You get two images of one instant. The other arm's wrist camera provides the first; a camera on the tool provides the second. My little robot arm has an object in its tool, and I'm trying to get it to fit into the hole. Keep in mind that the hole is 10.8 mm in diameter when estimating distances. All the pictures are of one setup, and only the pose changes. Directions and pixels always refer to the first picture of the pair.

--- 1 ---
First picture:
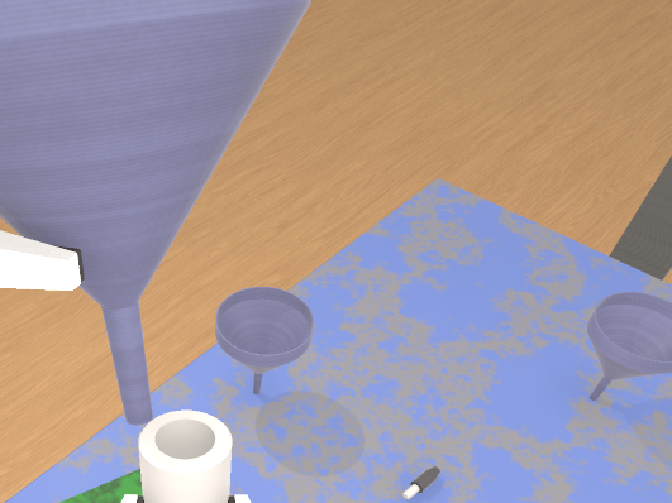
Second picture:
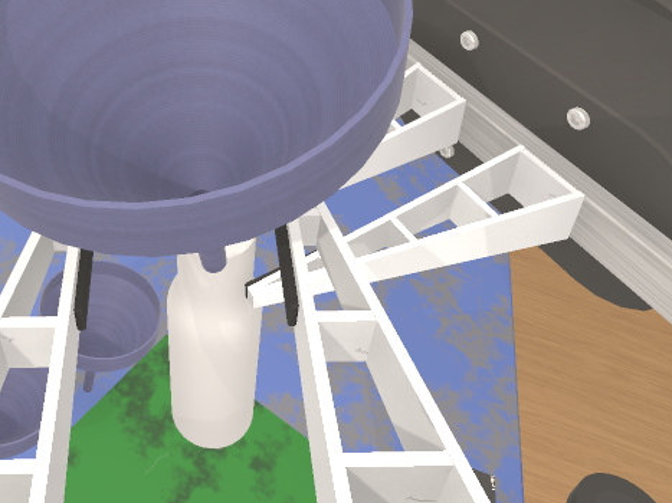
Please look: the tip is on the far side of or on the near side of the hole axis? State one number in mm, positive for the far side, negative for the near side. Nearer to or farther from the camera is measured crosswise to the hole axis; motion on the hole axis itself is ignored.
5
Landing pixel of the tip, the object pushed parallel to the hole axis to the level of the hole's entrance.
(139, 420)

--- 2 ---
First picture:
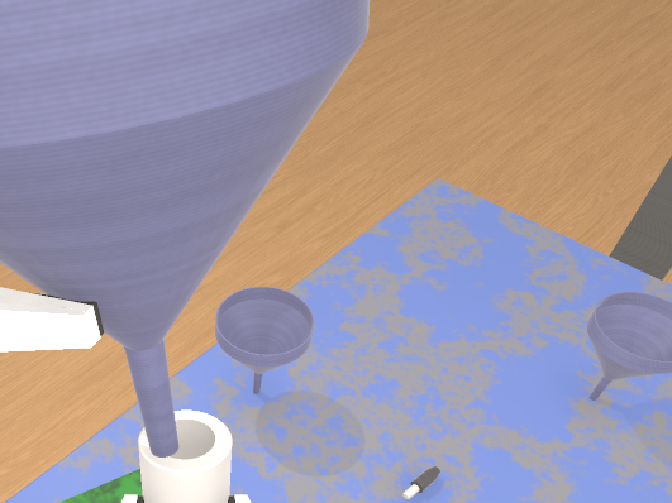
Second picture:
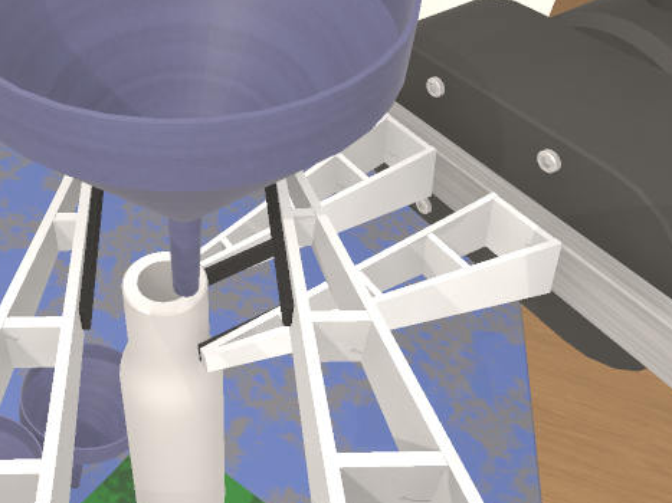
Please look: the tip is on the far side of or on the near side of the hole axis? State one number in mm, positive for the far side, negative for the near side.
-3
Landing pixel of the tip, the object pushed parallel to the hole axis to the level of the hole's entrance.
(164, 449)

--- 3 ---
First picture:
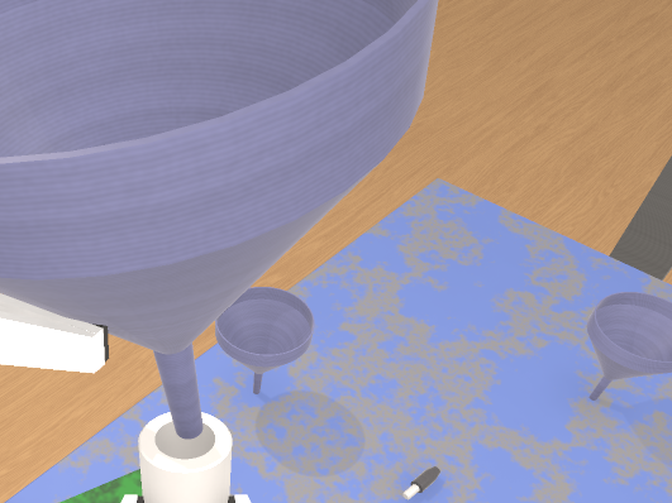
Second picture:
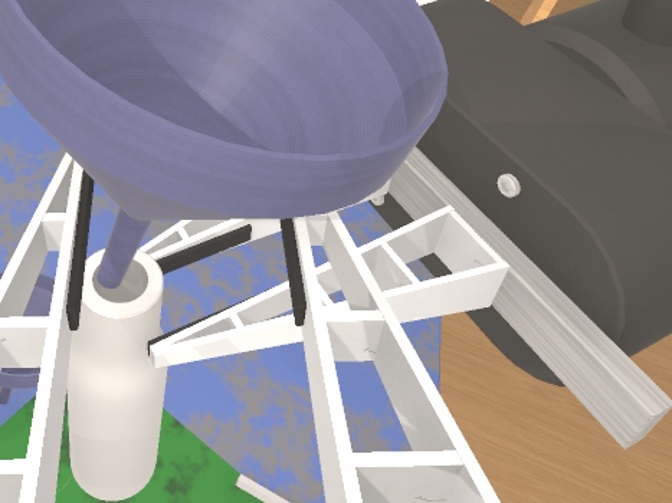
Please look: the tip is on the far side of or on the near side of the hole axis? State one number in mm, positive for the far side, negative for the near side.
2
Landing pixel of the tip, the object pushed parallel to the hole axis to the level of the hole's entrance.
(189, 431)
